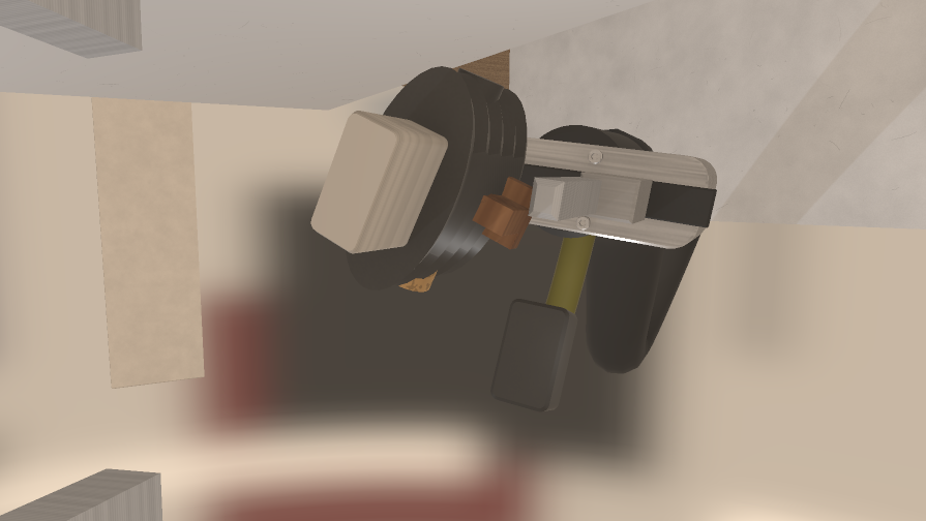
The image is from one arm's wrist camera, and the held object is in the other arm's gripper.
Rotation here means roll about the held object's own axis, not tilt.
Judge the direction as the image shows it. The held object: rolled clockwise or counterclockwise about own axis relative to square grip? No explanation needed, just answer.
clockwise
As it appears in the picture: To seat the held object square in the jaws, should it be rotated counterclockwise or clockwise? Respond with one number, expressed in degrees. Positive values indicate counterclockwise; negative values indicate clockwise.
17
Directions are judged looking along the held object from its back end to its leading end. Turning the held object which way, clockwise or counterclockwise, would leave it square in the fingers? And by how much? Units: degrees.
clockwise, 17°
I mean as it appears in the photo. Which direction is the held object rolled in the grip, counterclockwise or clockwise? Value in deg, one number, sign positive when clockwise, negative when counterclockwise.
17
